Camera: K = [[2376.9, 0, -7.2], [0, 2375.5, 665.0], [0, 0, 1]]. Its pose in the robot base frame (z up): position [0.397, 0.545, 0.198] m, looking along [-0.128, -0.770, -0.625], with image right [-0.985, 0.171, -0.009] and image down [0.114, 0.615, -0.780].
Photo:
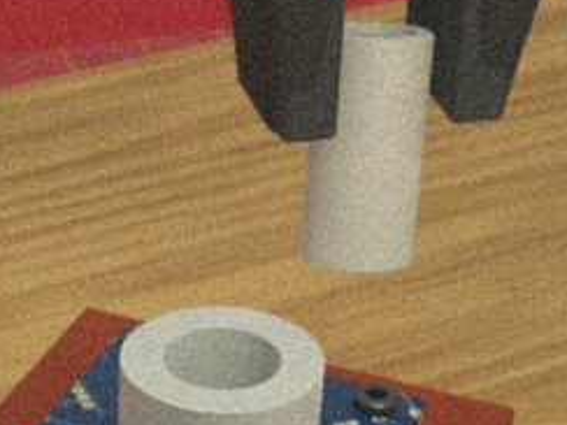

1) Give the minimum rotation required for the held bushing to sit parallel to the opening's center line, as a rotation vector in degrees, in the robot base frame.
[-15, 5, 0]
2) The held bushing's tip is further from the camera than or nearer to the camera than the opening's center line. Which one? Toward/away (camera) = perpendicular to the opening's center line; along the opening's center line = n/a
further
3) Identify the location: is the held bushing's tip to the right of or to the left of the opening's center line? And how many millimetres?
right, 16 mm
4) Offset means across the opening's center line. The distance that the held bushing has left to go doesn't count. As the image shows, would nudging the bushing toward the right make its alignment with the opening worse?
Yes
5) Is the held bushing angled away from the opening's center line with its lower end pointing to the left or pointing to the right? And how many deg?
0°
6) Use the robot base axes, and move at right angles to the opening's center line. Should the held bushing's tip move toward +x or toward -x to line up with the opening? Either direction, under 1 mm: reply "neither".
+x
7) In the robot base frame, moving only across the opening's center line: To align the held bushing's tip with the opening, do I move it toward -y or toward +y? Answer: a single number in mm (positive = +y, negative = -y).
+15
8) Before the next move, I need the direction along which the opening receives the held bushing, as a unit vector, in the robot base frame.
[0.00, 0.00, -1.00]
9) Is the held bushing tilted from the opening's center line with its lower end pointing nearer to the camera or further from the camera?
nearer
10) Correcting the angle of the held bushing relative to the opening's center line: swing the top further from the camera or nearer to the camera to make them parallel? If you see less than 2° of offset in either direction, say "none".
nearer
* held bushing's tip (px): (354, 258)
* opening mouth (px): (222, 358)
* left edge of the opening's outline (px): (162, 354)
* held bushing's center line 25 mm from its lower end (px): (372, 66)
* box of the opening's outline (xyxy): [162, 327, 281, 390]
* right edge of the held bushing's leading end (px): (411, 261)
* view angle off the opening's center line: 59°
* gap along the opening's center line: 4 mm
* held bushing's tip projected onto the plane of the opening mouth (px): (352, 283)
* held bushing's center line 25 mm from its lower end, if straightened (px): (372, 82)
